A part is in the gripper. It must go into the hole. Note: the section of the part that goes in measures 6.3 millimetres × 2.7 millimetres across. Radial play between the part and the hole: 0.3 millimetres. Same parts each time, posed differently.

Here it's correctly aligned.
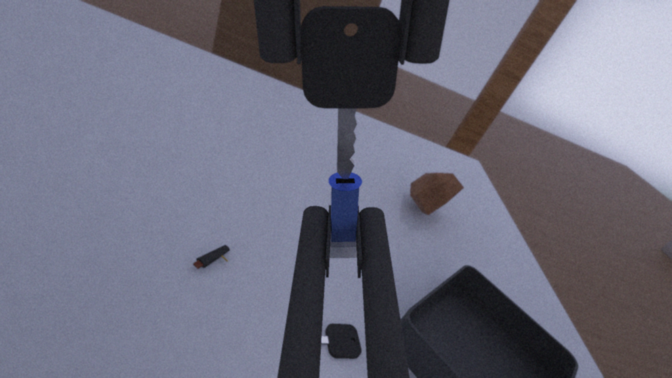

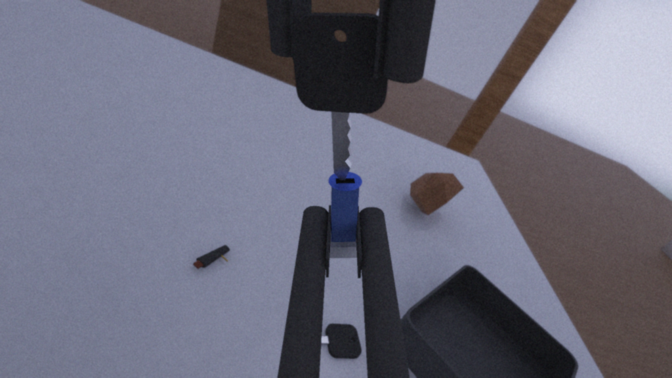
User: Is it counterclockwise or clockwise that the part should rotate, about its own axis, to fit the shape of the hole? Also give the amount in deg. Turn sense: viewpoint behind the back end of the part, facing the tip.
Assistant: Counterclockwise, 13°
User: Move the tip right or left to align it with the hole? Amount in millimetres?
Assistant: Right, 1 mm
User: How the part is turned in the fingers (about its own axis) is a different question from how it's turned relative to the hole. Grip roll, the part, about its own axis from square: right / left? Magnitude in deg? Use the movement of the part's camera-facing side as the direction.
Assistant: Right, 21°
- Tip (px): [343, 177]
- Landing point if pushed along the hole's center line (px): [343, 178]
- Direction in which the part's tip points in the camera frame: [0.03, 0.78, 0.62]

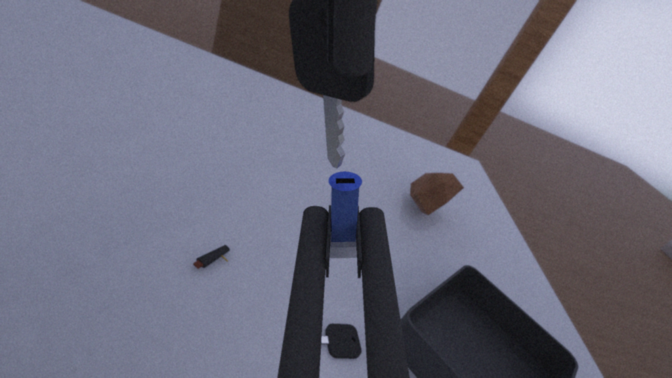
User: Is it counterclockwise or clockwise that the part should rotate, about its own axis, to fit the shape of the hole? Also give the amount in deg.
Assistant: Counterclockwise, 39°
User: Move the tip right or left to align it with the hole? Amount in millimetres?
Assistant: Right, 3 mm
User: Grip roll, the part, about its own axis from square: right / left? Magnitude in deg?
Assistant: Right, 32°
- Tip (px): [337, 166]
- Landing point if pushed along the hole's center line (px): [336, 175]
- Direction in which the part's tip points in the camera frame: [0.05, 0.80, 0.60]

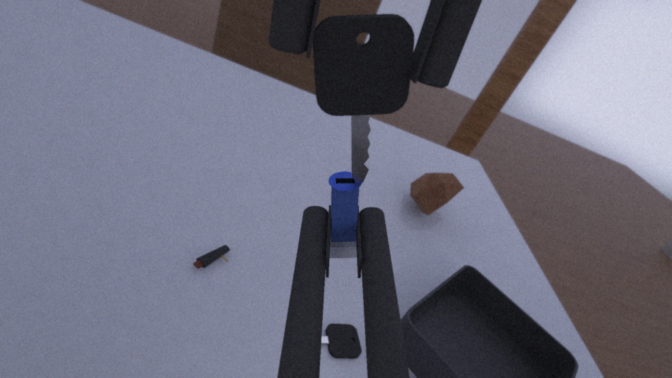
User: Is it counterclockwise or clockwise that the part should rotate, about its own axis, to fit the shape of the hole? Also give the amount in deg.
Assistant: 0°
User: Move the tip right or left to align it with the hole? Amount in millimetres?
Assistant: Left, 5 mm
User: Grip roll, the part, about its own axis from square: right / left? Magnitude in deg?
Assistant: Right, 1°
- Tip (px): [360, 180]
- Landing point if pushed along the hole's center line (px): [360, 181]
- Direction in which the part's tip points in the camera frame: [0.03, 0.78, 0.63]

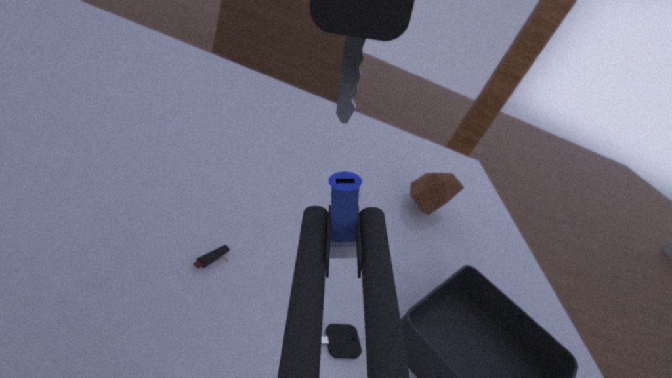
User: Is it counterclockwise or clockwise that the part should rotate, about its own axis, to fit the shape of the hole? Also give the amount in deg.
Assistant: Counterclockwise, 8°
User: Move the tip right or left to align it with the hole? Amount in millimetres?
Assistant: Right, 1 mm
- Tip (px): [344, 121]
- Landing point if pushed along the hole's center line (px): [342, 175]
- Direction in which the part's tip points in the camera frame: [-0.12, 0.80, 0.59]
